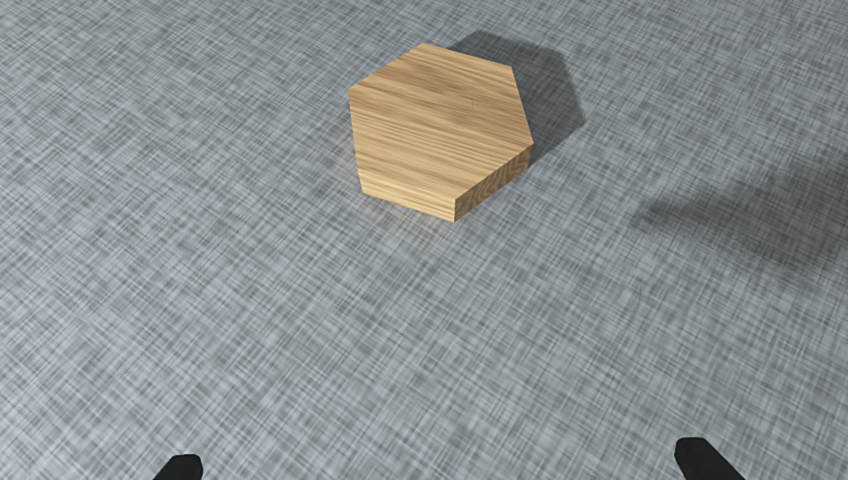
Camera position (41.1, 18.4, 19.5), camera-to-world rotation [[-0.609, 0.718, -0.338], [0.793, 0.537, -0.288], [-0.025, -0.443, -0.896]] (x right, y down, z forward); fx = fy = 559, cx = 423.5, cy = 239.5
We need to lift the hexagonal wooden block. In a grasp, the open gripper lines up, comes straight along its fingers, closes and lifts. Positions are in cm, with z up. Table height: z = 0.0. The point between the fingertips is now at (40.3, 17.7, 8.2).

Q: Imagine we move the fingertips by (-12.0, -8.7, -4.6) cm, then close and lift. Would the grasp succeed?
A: No

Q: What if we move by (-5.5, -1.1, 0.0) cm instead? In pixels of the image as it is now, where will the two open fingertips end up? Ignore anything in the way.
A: (348, 225) and (740, 210)

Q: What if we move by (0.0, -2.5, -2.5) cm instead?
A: (171, 405) and (539, 393)

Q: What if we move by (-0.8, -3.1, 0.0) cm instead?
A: (128, 336) and (552, 320)

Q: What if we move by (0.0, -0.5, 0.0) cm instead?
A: (183, 446) and (649, 431)
